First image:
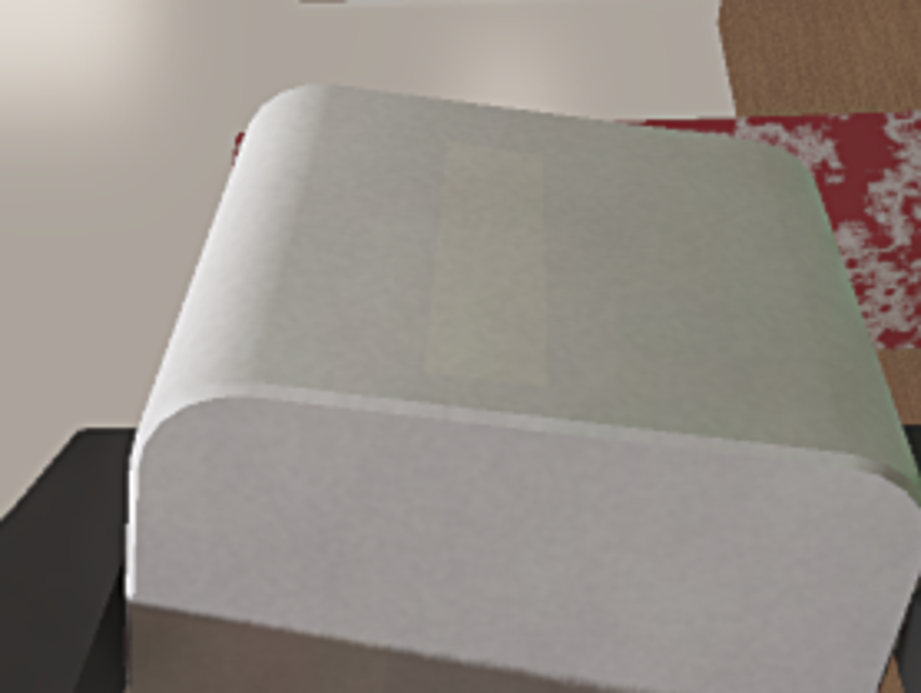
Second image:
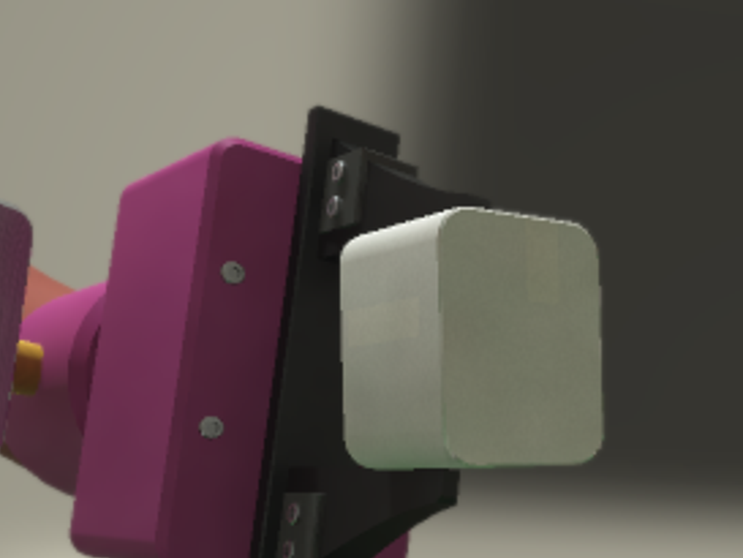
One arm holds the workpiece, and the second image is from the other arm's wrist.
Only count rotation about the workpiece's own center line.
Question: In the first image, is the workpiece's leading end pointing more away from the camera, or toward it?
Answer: Away
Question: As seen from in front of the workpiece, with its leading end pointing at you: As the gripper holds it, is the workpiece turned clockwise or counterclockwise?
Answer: Counterclockwise
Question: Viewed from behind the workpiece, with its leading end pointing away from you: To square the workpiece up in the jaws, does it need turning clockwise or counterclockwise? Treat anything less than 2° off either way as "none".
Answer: Counterclockwise
